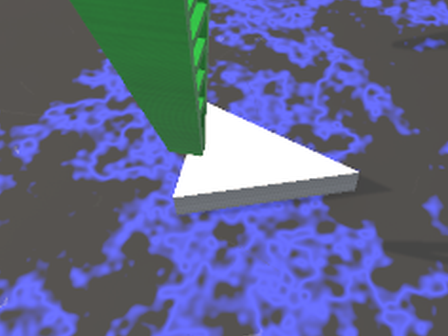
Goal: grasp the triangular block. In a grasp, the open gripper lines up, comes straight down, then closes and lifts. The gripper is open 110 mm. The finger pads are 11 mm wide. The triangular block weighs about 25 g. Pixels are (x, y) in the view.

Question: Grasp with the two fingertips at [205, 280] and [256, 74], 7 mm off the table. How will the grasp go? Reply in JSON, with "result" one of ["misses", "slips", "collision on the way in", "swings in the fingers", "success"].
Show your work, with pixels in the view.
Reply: Way in: clear.
The fingers overlap it by 7 mm from their tips.
Width at the pads: 42 mm
Once gripped, the pads press on it about 20° from head-on.
Weight: about 25 g
Center of mass: [245, 164], 5 mm horizontally from the middle of where it's gripped
The pads can hold that.
Answer: {"result": "success"}
